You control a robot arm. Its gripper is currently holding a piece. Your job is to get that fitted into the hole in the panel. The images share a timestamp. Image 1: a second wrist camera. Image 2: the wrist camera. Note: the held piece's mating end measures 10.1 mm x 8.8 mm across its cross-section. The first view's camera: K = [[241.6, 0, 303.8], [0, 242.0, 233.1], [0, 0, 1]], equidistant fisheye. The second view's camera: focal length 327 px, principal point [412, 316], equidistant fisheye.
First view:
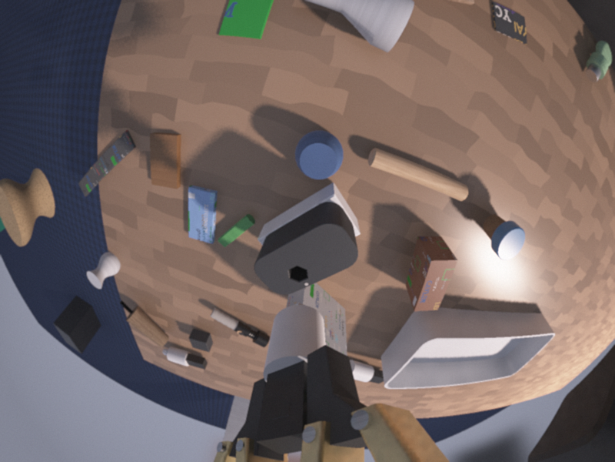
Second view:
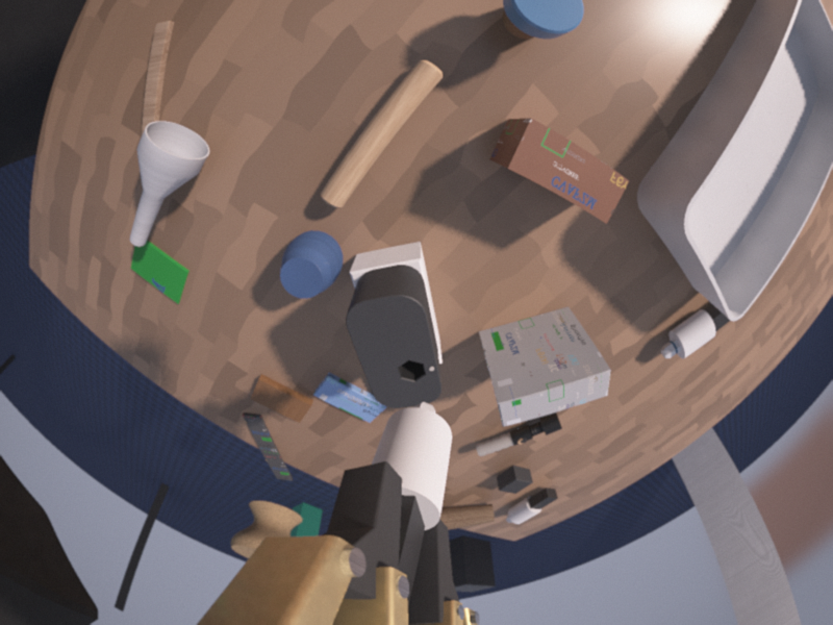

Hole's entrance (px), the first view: [298, 274]
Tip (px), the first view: [299, 308]
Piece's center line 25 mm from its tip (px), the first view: [297, 342]
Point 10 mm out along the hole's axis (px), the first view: [296, 286]
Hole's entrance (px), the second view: [411, 371]
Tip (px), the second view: [424, 409]
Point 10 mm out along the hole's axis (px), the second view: [411, 388]
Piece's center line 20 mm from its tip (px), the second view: [414, 449]
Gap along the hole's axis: 21.7 mm
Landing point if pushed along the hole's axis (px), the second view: [423, 369]
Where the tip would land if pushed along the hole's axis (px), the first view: [303, 279]
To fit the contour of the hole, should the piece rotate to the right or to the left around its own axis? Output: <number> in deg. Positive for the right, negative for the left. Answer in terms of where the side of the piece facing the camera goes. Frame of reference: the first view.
0
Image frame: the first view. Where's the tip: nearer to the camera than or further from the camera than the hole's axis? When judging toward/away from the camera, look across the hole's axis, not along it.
Further
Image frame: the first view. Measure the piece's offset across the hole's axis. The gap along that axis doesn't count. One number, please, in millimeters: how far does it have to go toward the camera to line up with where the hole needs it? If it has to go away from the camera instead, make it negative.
+3.5 mm
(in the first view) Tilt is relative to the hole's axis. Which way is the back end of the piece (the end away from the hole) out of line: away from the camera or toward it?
Toward it
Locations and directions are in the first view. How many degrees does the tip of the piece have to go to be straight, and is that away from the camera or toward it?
13°, toward the camera
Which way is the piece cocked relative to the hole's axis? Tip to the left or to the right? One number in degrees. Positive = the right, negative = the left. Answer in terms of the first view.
-2
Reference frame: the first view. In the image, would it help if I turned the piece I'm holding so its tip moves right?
Yes
